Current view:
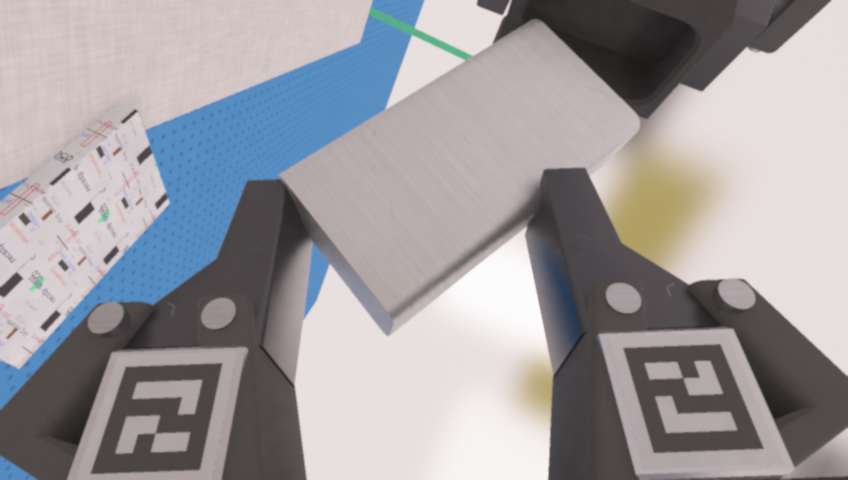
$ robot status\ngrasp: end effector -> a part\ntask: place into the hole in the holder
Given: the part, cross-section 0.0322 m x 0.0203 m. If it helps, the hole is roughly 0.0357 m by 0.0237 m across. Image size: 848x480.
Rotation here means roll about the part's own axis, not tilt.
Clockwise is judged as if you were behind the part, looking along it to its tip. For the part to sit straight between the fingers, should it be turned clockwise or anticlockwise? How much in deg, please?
anticlockwise, 12.1°
